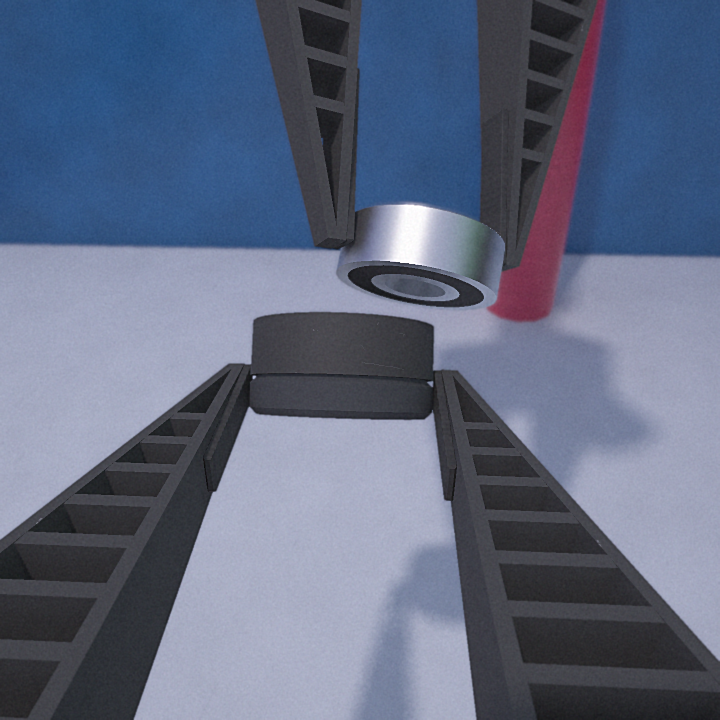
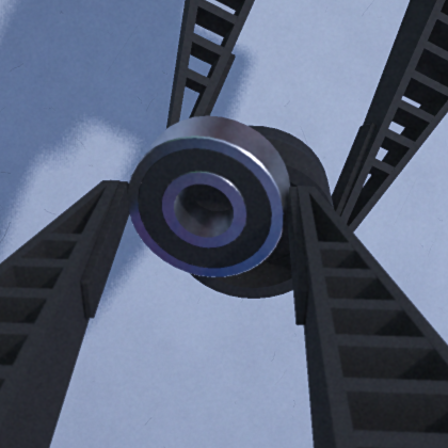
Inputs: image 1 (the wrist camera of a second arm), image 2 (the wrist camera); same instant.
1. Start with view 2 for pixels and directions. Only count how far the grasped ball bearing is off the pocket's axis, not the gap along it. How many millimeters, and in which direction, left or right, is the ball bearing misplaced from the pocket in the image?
11.0 mm, left
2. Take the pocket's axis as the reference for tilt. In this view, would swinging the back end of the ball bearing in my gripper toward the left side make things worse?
Yes
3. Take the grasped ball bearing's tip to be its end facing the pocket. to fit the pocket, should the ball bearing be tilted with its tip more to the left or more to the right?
left
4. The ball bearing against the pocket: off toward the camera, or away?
toward the camera
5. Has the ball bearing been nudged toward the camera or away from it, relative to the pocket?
Toward it
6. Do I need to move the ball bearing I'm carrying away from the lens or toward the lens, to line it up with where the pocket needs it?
I need to move it away from the lens.
